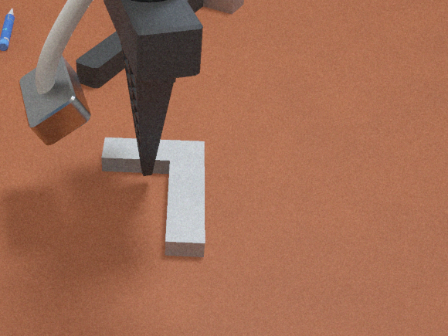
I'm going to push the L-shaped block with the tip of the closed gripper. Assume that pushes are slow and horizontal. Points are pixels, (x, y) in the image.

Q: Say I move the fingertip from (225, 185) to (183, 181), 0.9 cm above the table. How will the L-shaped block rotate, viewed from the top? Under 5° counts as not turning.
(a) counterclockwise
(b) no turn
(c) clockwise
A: b
